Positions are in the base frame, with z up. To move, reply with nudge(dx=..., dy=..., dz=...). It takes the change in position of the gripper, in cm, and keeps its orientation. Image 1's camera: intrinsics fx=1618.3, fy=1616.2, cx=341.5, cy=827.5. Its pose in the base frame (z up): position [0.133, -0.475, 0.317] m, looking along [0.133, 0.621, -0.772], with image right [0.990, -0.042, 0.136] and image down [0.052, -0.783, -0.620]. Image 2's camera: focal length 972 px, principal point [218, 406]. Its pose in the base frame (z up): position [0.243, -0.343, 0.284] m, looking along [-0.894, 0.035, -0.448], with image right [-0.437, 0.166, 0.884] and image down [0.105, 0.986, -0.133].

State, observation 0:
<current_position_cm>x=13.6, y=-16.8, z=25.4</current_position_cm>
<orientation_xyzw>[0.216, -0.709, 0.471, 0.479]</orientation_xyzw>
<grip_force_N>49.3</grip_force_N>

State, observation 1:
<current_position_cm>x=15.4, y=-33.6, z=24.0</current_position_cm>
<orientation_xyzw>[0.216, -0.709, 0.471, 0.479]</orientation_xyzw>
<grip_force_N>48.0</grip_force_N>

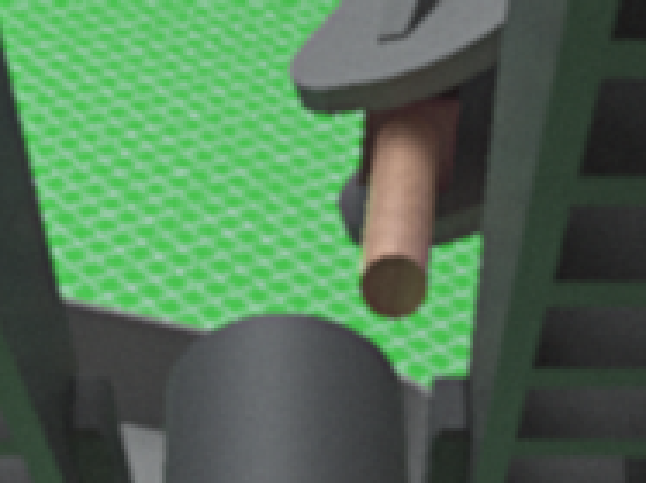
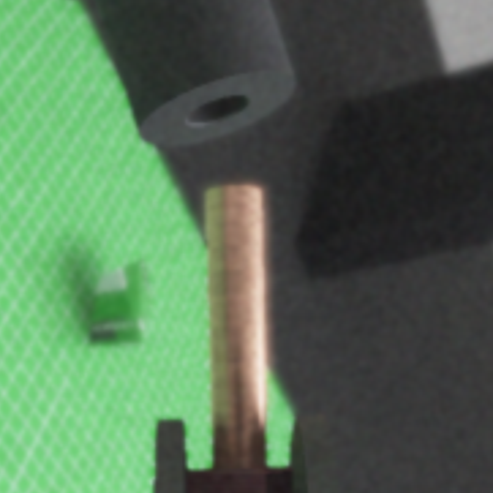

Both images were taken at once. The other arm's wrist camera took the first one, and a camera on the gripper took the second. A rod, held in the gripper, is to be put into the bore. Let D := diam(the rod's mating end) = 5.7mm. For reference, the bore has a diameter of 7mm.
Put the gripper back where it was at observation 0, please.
nudge(dx=-1.8, dy=16.8, dz=1.4)
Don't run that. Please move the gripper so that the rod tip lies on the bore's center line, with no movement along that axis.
nudge(dx=-0.9, dy=0.0, dz=-0.2)
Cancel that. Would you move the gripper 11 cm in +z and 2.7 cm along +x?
nudge(dx=2.7, dy=0.0, dz=11.0)
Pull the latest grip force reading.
48.0 N
